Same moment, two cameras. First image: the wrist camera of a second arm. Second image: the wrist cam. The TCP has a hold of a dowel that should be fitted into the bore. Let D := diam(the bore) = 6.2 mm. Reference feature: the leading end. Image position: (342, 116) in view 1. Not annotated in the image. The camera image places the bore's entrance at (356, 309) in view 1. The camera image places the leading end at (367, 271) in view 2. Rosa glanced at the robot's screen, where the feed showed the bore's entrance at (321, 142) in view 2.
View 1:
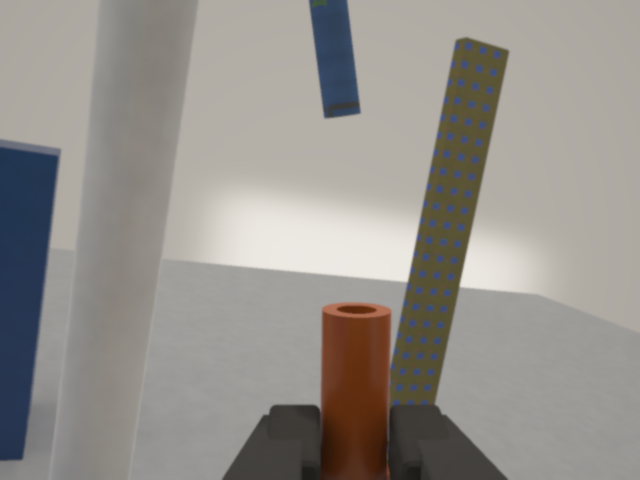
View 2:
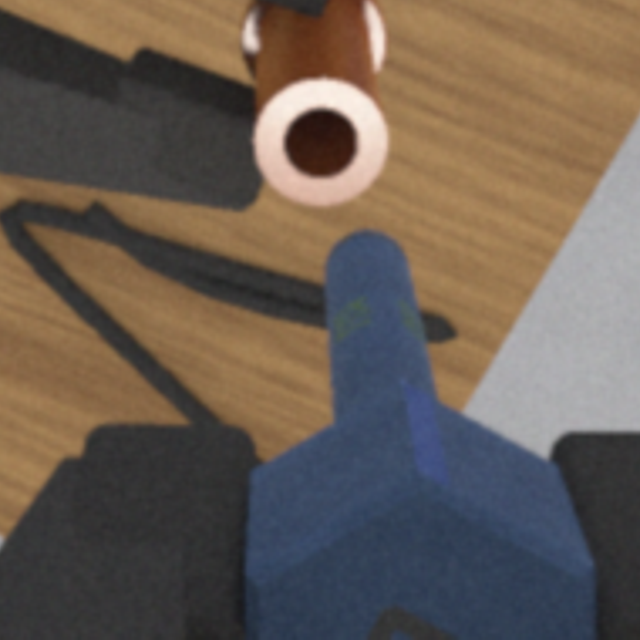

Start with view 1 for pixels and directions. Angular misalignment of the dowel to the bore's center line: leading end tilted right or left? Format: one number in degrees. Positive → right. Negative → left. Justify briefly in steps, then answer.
Leading end at (342, 116)
10 mm back along its center line: (334, 48)
If it were straight, that would be at (343, 48)
The difference has a component of 9.6 px left
At about 6.69 px/mm, that's 9.6 / 6.69 = 1.4 mm
Its rear end leans asin(1.4 / 10) = 8° that way, so its leading end points right
So: 8
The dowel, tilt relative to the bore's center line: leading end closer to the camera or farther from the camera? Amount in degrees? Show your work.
If it were straight, the dowel would be seen about 96° from end-on
It's seen about 92° from end-on
Its rear end leans 96 - 92 = 4° closer to the camera, so its leading end points farther from the camera
So: farther, 4°
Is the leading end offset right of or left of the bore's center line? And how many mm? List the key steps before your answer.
Leading end at (342, 116), bore at (356, 309)
Gap along the axis ≈ 29.5 mm
Pushed straight in, it lands at (339, 307)
Its miss has a component of 17.6 px left
Scale that way ≈ 6.44 px/mm
Offset = 17.6 / 6.44 = 2.7 mm
So: left, 2.7 mm
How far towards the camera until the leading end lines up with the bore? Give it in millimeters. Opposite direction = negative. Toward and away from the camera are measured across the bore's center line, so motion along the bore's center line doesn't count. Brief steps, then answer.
View 1: leading end at (342, 116), bore at (356, 309)
View 2: leading end at (367, 271), bore at (321, 142)
Let g be the gap along the axis, d the offset away from view 1's camera, and s the offset to the right in view 1
s ≈ -2.7 mm
In view 1 it looks 29.1 mm out along the axis: 0.98 g + 0.21 d = 29.1
In view 2 it looks 2.4 mm across the axis (right is positive): 0.9 d - 0.44 s = 2.4
Solving: g = 29.4 mm, d = 1.3 mm
So: 1.3
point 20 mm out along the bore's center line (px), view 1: (359, 179)
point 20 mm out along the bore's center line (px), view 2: (328, 242)
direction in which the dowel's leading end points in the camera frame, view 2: [0.00, -0.04, 1.00]
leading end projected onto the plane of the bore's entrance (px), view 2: (349, 119)
